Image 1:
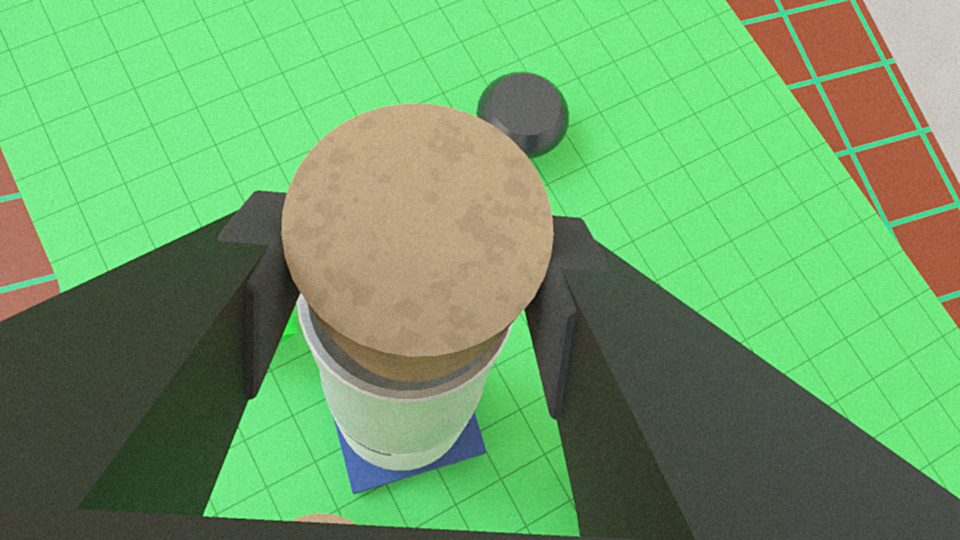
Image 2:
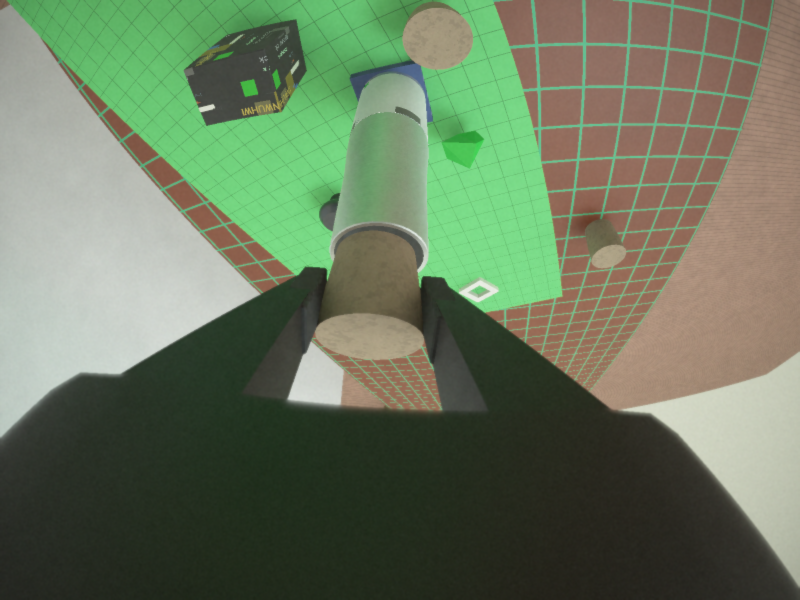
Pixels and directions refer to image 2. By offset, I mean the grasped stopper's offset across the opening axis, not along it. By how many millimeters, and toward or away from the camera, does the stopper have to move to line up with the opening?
1 mm away from the camera.
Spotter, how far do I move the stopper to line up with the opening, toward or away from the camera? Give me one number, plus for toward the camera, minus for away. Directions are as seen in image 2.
-1 mm
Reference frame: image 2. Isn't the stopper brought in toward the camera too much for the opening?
Yes
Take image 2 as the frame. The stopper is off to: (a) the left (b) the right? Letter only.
a
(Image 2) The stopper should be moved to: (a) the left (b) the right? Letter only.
b
